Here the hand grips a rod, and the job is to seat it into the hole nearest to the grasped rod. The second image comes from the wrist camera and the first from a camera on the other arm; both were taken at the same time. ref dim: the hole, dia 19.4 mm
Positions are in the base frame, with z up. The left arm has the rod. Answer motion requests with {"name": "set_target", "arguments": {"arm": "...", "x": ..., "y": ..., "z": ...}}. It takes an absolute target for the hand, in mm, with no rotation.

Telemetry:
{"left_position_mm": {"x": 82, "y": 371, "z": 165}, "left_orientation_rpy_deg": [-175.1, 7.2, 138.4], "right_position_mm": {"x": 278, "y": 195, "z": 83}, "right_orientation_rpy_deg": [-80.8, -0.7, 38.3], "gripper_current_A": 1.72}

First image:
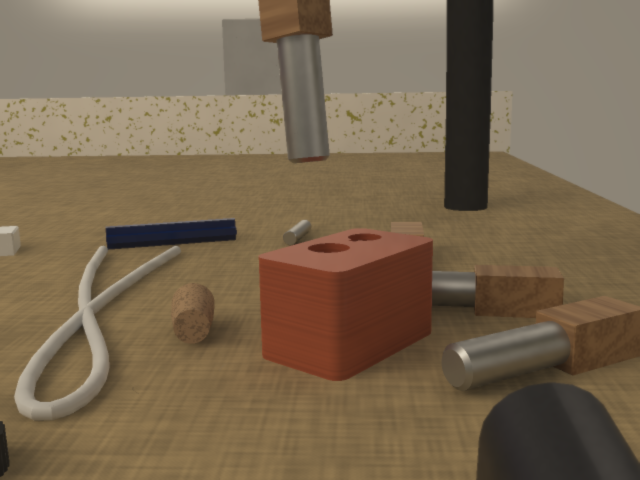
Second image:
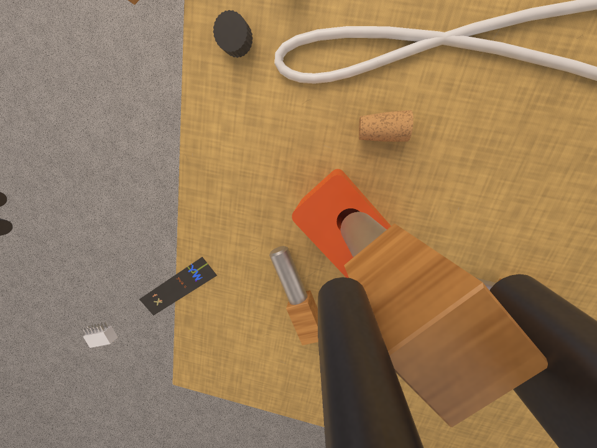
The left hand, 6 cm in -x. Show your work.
Now at {"x": 82, "y": 371, "z": 165}
Move by {"x": -60, "y": 0, "z": 0}
x: 82 - 60 = 22
y: 371 + 0 = 371
z: 165 + 0 = 165
Answer: {"name": "set_target", "arguments": {"arm": "left", "x": 22, "y": 371, "z": 165}}

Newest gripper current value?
1.72 A
